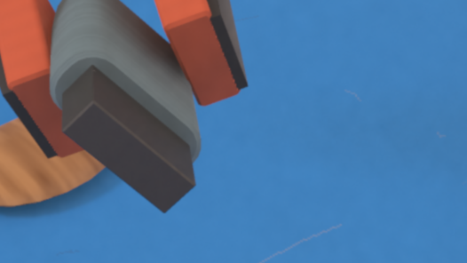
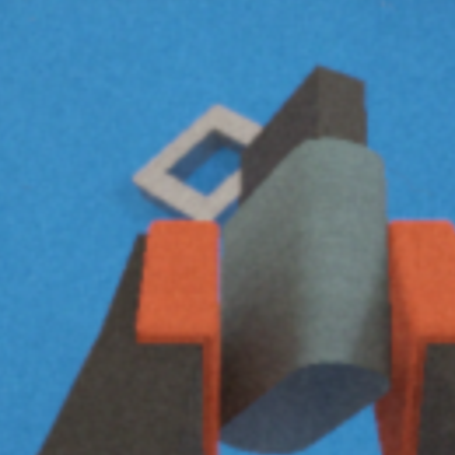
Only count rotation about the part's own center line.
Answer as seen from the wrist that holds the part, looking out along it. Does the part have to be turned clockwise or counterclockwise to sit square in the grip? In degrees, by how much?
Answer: counterclockwise, 26 degrees

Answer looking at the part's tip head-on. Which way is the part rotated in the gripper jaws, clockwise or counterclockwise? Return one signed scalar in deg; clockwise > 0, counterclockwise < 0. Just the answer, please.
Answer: -26

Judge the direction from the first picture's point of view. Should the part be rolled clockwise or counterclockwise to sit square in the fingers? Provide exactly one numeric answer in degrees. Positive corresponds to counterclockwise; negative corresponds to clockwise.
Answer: -26
